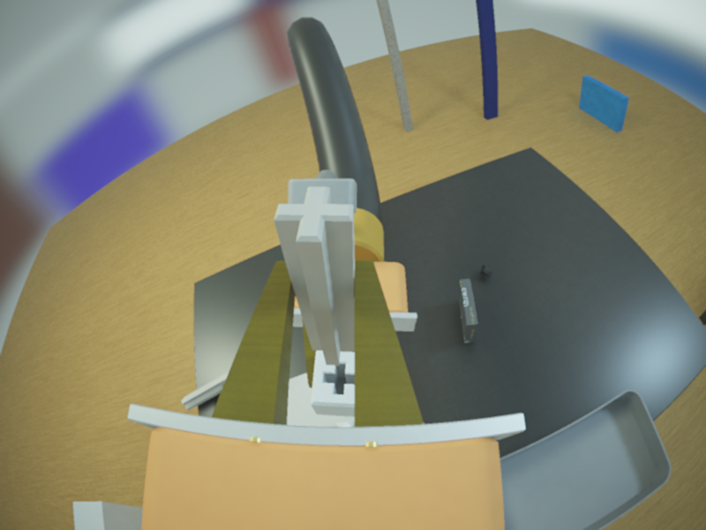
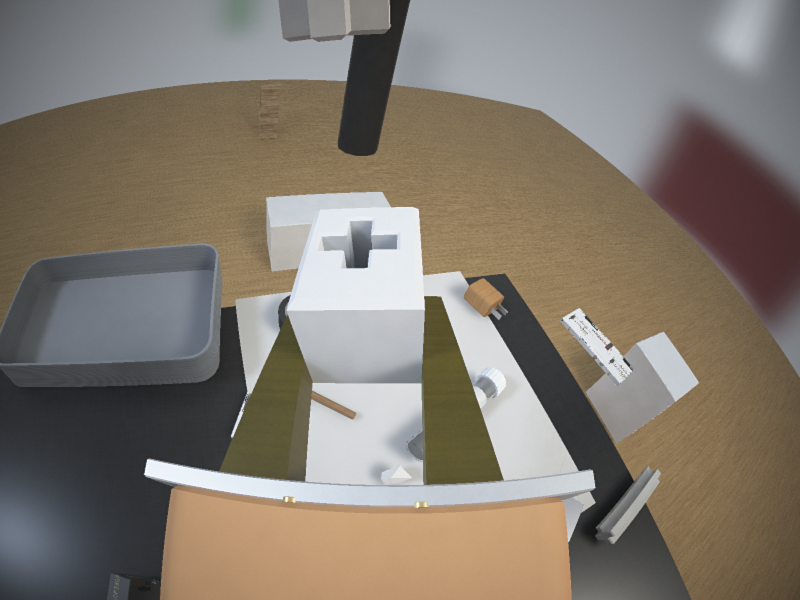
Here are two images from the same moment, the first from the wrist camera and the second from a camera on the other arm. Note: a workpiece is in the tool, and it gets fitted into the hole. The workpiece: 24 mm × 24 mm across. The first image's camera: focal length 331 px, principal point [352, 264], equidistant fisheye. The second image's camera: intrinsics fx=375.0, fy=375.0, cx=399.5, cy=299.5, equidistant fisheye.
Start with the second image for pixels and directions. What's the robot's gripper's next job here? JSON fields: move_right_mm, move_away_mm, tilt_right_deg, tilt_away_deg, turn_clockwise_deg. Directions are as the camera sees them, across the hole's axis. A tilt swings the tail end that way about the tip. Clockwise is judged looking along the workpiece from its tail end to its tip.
{"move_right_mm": 0.0, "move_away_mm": 0.2, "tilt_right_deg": 0, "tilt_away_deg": 0, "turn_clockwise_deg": 0}
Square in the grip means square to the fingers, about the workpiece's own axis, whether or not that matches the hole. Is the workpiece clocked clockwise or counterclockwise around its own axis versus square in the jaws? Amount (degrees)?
3 deg clockwise
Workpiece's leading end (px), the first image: [334, 346]
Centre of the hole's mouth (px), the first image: [339, 378]
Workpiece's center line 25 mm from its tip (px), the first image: [331, 326]
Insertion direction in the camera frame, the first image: [0.01, 0.60, 0.80]
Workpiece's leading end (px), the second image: [337, 35]
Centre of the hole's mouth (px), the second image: [357, 240]
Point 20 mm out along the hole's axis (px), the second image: [351, 183]
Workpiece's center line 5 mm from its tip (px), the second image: [336, 15]
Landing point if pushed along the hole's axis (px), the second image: [357, 240]
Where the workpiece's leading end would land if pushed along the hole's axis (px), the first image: [339, 378]
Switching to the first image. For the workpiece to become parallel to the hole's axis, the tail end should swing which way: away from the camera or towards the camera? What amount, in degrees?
0 deg
